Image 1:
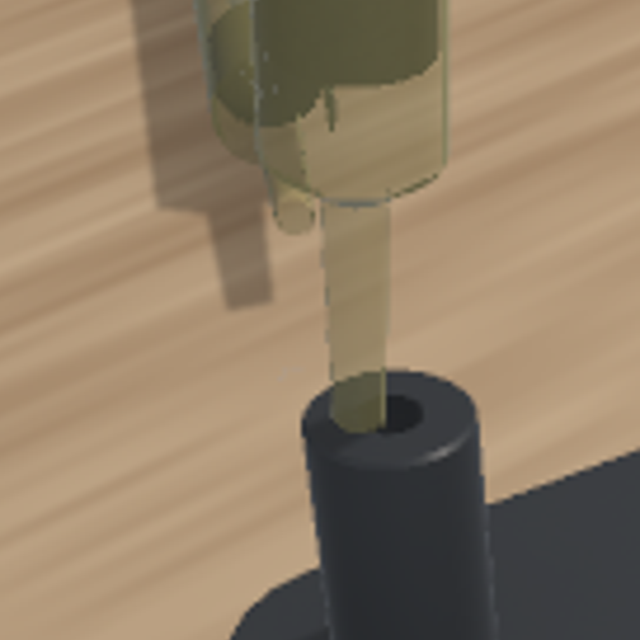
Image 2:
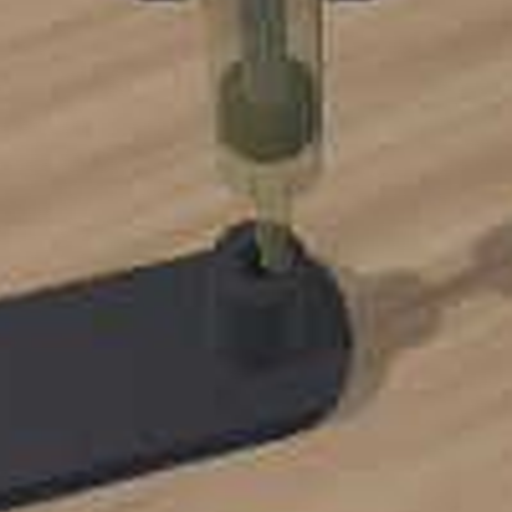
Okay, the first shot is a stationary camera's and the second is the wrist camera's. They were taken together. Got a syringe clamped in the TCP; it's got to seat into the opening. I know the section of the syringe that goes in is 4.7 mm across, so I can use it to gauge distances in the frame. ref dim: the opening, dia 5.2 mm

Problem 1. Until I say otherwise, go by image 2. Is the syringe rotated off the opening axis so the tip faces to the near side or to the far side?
near side
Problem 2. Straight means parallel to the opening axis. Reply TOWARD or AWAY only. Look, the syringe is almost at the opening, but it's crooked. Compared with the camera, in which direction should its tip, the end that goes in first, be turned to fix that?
AWAY
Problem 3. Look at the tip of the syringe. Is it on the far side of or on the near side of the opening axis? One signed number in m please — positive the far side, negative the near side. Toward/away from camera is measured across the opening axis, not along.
0.000
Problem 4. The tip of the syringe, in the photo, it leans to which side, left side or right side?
right
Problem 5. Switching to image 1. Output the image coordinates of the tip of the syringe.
(359, 416)
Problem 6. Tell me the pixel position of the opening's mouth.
(389, 414)
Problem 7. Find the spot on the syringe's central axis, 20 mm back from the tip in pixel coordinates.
(353, 174)
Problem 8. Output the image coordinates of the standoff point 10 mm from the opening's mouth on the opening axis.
(375, 294)
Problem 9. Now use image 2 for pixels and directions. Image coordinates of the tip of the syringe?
(275, 259)
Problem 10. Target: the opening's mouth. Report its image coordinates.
(259, 260)
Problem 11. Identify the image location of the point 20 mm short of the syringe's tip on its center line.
(271, 171)
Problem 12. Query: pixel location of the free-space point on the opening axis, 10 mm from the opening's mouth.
(261, 223)
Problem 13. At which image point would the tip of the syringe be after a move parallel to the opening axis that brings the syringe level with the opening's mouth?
(275, 260)
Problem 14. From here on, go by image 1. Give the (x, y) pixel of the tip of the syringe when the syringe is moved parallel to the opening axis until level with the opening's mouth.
(359, 420)
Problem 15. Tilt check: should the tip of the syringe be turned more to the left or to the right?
right
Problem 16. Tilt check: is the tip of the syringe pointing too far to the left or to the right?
left
